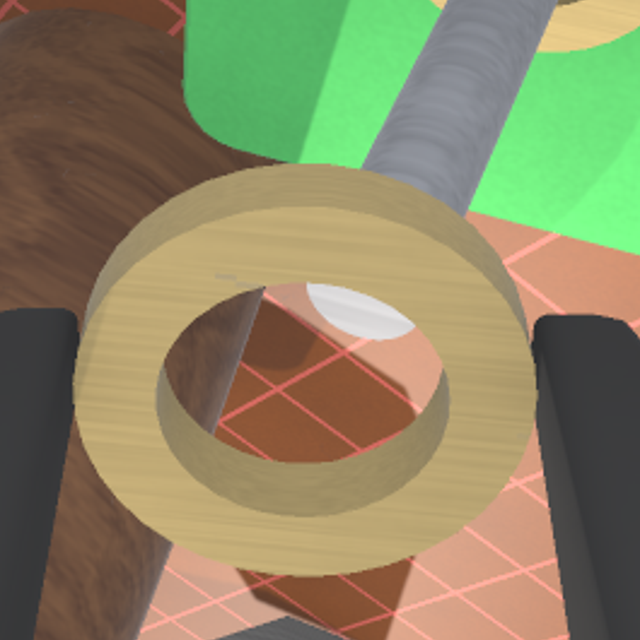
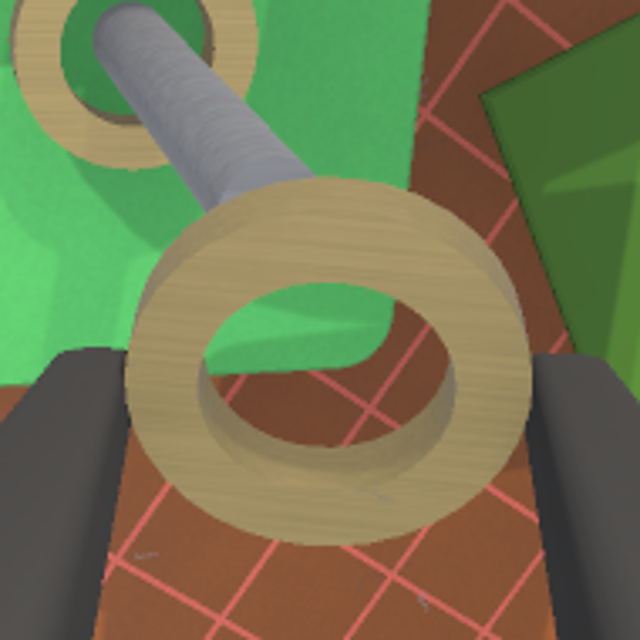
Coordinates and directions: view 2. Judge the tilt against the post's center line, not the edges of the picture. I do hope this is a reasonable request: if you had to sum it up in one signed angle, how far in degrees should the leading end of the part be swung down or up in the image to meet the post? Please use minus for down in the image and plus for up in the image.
-9°

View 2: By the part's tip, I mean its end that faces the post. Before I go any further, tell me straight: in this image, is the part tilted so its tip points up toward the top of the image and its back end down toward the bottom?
Yes

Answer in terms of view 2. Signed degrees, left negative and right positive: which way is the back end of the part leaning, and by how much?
-17°

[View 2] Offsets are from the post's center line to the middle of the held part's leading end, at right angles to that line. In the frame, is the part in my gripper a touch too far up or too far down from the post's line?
down
